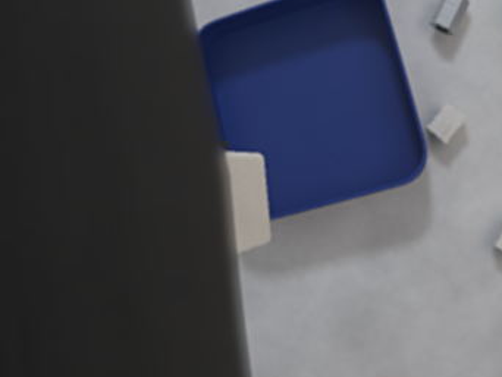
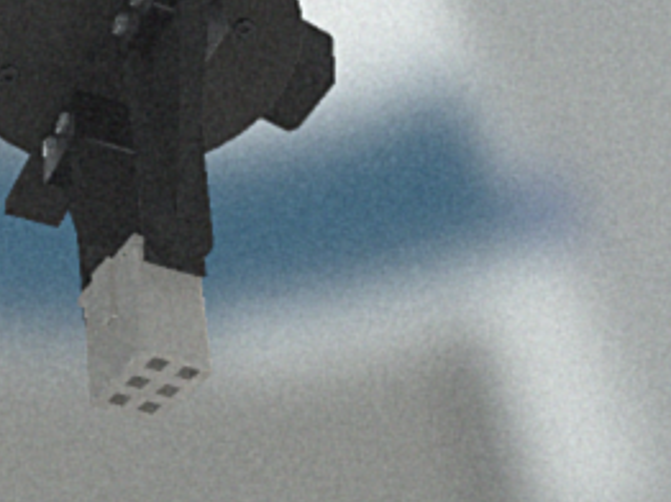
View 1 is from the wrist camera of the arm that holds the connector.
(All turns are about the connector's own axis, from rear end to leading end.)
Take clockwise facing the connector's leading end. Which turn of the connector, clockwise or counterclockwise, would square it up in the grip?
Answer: Counterclockwise
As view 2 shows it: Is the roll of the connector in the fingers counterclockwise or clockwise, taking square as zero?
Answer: Clockwise
